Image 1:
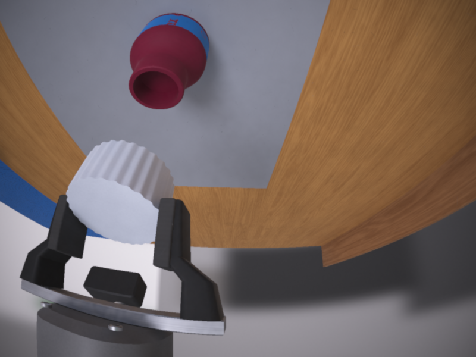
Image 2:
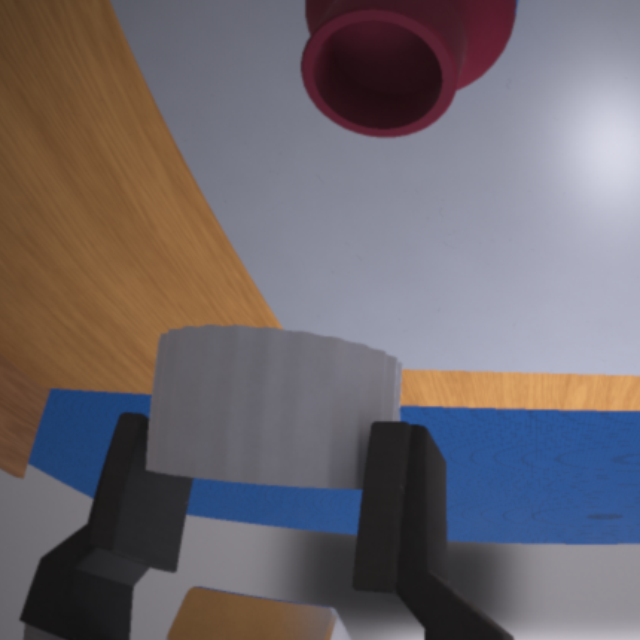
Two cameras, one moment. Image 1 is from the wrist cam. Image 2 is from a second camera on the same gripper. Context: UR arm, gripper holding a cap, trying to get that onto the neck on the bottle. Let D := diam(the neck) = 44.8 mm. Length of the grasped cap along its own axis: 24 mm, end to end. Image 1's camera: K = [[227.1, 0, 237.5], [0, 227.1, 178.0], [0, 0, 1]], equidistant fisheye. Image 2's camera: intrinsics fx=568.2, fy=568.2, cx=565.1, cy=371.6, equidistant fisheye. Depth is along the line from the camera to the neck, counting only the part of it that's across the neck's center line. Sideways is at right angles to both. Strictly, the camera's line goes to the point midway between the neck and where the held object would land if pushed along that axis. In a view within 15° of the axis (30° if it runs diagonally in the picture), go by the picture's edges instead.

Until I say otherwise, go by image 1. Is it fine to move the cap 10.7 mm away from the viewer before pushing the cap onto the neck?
No. Swing the cap's rear end 8° to the right and 16° away from the viewer, pivoting on its leading end. Then make that move, and guide it straight on.
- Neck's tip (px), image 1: (155, 90)
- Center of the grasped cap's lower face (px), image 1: (128, 179)
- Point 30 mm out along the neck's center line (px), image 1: (145, 118)
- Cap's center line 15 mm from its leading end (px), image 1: (119, 201)
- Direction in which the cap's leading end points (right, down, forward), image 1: [-0.02, -0.70, 0.72]
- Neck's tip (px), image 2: (376, 78)
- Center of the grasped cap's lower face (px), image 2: (280, 356)
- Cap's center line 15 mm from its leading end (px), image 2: (273, 432)
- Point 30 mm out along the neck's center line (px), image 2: (347, 146)
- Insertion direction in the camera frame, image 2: [0.00, -0.88, 0.47]
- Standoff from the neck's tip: 81.8 mm
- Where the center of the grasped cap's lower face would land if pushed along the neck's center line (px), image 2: (365, 106)
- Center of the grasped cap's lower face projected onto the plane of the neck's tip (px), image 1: (159, 80)
